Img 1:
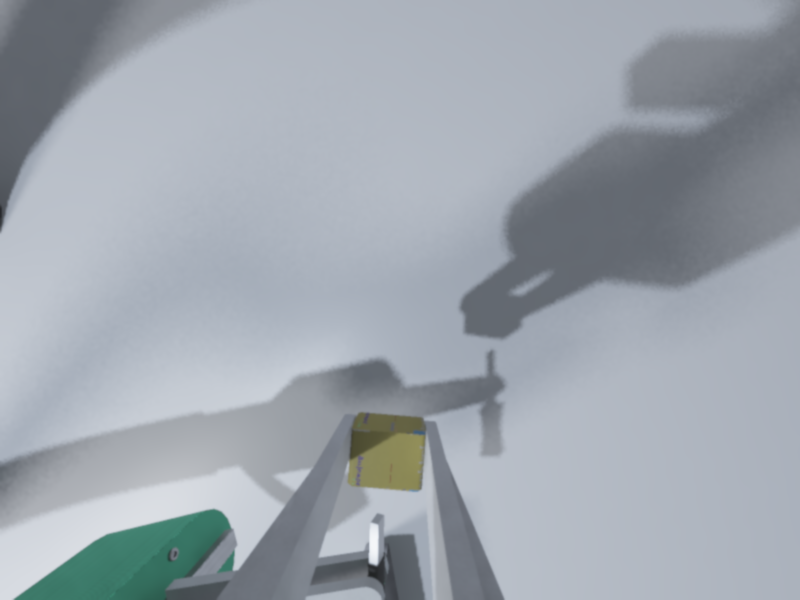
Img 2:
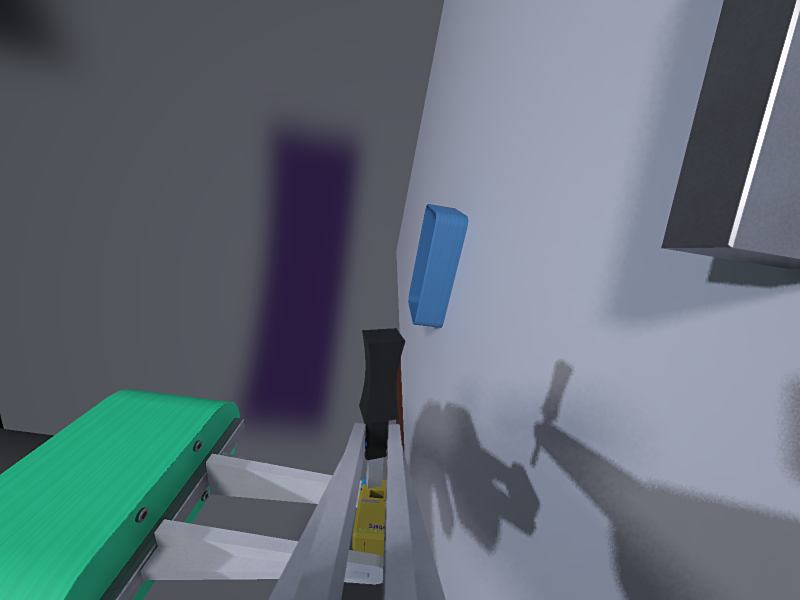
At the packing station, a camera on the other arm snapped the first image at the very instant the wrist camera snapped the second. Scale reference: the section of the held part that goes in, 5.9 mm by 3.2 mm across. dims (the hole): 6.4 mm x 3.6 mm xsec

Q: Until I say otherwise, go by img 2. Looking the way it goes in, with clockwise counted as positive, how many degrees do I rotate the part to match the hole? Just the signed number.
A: +20
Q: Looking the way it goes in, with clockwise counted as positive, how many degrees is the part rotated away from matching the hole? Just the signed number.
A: -20
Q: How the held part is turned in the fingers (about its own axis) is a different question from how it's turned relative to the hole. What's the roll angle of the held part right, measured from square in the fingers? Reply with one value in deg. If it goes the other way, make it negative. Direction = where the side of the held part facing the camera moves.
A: 17
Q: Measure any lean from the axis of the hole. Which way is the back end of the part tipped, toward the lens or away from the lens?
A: Away from the lens
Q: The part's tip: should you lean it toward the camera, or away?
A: away
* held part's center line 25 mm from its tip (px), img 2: x=376, y=436
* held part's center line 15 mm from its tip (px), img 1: x=376, y=557
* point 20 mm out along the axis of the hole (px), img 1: x=393, y=532
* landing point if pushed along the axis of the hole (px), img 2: x=372, y=508
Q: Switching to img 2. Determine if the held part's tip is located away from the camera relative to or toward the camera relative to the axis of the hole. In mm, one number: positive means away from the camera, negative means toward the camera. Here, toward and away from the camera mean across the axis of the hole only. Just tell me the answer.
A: -7
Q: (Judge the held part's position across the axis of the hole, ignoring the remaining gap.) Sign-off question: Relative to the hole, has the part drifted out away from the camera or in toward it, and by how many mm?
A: In toward the camera, 7 mm
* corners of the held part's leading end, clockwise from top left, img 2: x=366, y=482, x=379, y=479, x=381, y=486, x=367, y=489
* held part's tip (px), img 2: x=373, y=484
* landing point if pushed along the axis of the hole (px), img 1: x=380, y=480
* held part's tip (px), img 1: x=377, y=518
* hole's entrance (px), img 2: x=376, y=493
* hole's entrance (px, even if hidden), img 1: x=397, y=480
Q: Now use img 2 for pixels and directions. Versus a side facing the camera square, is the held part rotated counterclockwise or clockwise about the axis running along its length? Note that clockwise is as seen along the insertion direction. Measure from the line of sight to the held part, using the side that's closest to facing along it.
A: counterclockwise
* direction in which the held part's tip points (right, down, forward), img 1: [0.02, -1.00, 0.00]
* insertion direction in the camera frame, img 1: [0.08, -1.00, 0.01]
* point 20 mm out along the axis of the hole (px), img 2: x=378, y=461
